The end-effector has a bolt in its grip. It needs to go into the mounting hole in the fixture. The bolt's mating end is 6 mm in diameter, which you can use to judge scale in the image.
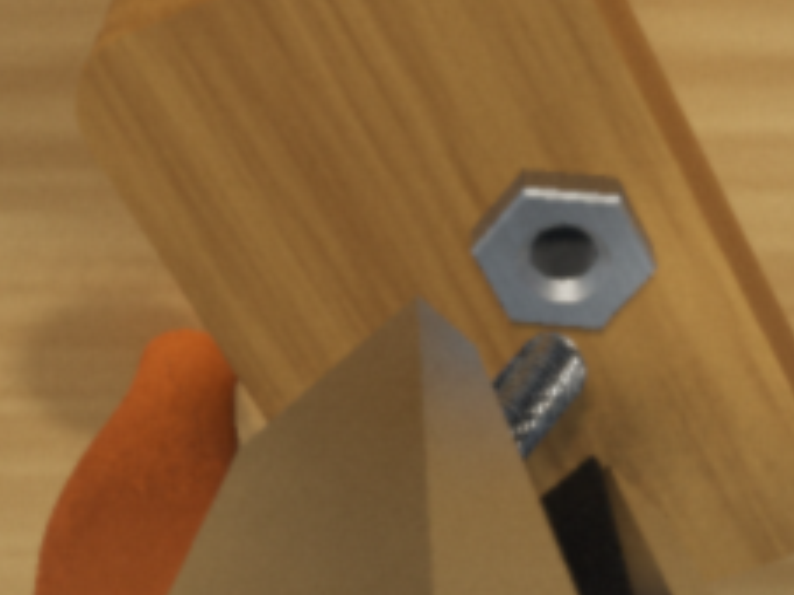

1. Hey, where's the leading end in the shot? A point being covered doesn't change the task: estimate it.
(556, 363)

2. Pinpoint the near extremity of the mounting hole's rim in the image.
(562, 234)

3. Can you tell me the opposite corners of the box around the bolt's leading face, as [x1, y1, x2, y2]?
[525, 330, 587, 395]

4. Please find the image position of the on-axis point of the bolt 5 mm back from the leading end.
(532, 391)

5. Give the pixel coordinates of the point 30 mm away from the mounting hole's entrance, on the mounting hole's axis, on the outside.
(584, 532)

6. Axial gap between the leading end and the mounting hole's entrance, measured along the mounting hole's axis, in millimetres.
11.2 mm

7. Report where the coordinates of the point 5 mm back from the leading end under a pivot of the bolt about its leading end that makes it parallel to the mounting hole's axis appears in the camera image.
(558, 406)

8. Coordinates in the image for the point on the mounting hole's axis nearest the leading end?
(570, 350)

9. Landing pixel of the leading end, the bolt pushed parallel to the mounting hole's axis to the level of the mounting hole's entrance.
(550, 274)

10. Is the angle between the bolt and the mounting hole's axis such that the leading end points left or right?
right

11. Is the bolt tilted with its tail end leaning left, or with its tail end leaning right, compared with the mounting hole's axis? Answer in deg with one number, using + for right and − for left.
-25

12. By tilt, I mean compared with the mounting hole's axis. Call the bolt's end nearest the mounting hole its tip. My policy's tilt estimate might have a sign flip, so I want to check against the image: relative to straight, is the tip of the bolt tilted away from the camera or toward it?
The tip is tilted away from the camera.

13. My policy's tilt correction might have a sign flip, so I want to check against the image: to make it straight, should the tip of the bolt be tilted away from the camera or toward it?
The tip should be tilted toward the camera.

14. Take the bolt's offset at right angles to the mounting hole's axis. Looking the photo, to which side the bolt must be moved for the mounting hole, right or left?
Right

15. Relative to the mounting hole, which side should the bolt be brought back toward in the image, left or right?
Right

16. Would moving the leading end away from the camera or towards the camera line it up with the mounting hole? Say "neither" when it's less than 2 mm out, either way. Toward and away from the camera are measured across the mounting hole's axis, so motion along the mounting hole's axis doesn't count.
neither

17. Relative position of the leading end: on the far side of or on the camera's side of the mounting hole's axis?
far side
